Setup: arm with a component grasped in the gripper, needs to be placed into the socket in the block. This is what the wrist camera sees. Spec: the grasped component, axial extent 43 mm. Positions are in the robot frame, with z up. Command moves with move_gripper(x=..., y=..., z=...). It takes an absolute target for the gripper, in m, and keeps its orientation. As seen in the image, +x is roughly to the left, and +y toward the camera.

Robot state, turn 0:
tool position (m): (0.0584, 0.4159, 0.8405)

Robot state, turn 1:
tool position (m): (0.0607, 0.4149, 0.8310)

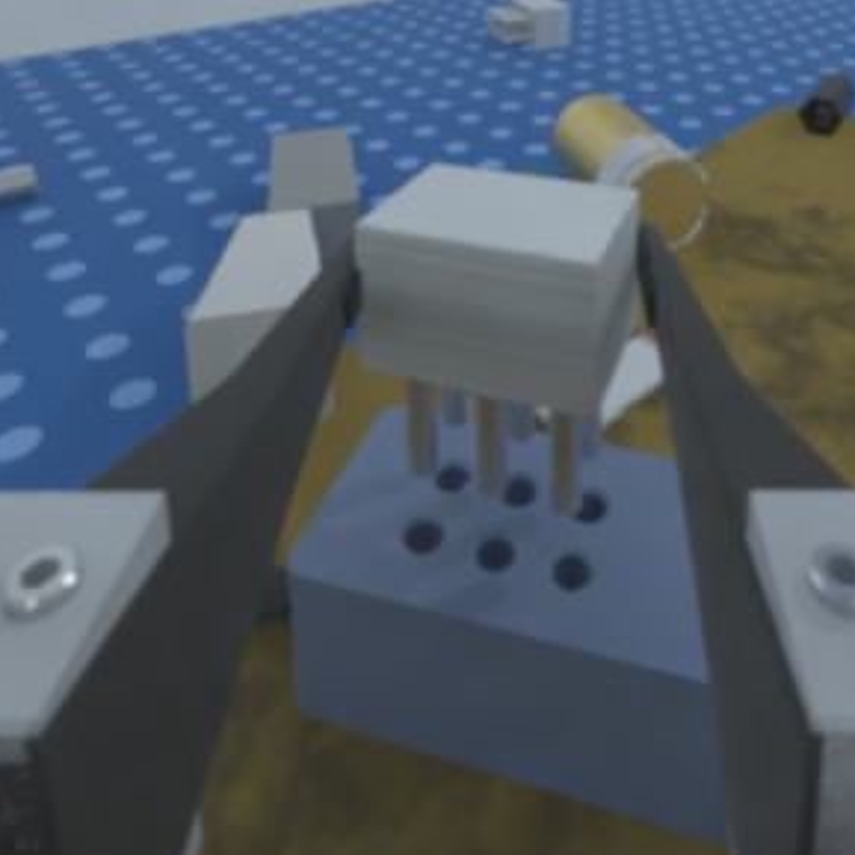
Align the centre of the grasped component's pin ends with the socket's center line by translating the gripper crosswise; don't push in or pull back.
move_gripper(x=0.0608, y=0.4173, z=0.8310)
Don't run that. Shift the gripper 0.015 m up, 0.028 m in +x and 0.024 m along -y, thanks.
move_gripper(x=0.0887, y=0.3909, z=0.8460)
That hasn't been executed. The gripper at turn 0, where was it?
(0.0584, 0.4159, 0.8405)
